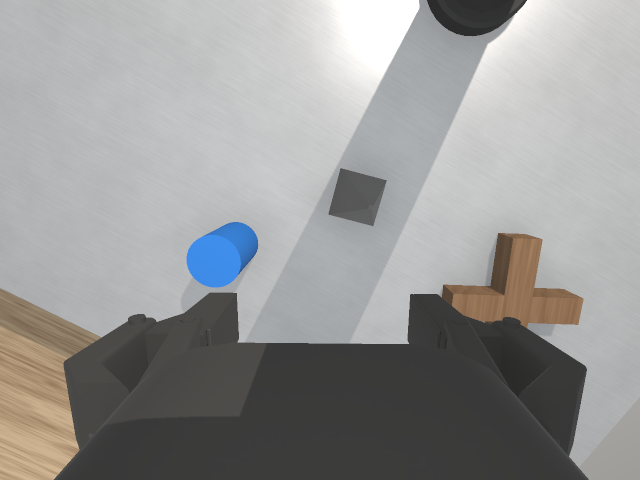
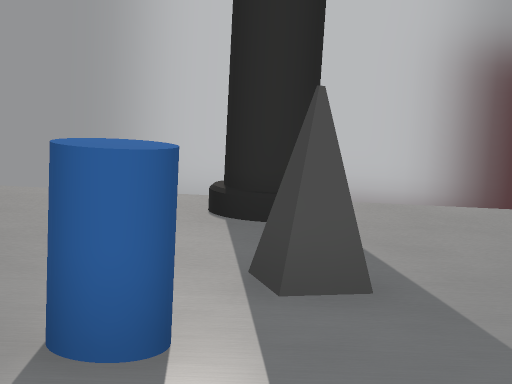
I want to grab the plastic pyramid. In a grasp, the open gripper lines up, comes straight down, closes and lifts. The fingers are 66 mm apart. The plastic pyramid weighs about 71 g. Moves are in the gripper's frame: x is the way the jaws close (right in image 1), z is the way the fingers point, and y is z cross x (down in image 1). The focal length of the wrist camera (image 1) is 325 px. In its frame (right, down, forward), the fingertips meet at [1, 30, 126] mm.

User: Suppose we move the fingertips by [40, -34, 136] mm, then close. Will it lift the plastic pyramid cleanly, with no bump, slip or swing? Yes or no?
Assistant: Yes

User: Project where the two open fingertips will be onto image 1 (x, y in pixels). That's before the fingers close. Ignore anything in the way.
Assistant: [332, 200] and [417, 201]

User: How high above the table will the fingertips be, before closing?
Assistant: 76 mm

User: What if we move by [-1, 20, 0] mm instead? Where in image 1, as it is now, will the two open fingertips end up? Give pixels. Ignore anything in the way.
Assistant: [236, 362] and [402, 364]

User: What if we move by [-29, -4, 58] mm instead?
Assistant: [213, 264] and [331, 265]

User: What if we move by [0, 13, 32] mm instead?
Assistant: [256, 312] and [390, 313]

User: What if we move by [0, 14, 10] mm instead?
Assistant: [245, 337] and [400, 339]

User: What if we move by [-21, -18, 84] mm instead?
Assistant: [237, 232] and [342, 232]

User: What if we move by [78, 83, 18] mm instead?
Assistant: [412, 458] and [548, 460]

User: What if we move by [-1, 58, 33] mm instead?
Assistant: [257, 391] and [383, 392]
